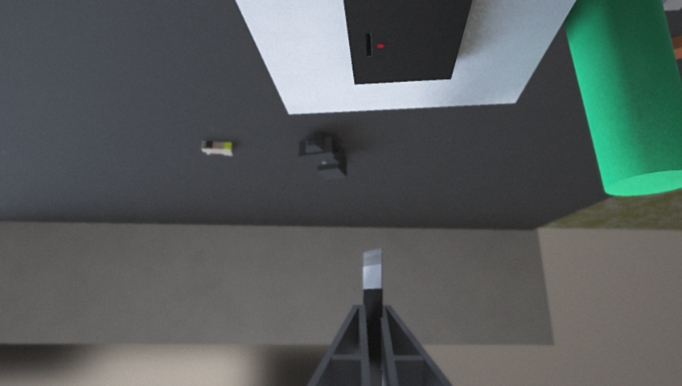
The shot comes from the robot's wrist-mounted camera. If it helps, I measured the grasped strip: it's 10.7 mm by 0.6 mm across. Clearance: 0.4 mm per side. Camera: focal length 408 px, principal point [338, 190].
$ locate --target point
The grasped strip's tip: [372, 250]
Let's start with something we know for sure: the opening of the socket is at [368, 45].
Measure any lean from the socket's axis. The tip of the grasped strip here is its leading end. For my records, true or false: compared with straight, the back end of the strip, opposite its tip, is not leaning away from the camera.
False
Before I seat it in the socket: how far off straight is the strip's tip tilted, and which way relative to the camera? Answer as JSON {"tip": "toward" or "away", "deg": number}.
{"tip": "toward", "deg": 2}
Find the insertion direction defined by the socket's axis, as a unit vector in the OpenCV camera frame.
[0.01, -0.95, 0.30]
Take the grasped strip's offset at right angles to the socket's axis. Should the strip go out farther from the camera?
Yes
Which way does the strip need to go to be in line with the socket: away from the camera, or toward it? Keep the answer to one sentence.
It needs to go away from the camera.
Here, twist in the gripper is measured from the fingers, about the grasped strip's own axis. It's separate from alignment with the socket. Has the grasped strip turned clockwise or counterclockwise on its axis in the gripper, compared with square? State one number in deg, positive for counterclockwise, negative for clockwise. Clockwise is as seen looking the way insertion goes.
-23
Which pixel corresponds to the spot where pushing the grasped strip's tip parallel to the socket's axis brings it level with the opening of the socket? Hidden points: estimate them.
[368, 41]
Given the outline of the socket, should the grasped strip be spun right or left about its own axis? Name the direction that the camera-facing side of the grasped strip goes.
left
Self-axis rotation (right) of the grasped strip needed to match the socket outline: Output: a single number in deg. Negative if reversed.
-28
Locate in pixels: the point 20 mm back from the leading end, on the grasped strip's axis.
[372, 328]
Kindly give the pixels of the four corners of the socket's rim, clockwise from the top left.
[365, 34], [370, 33], [371, 56], [367, 56]
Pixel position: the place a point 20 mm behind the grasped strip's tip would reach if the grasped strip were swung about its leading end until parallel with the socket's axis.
[374, 329]
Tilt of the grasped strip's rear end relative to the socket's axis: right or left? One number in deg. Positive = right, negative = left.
-2
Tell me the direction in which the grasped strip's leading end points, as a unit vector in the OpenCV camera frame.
[0.03, -0.96, 0.27]
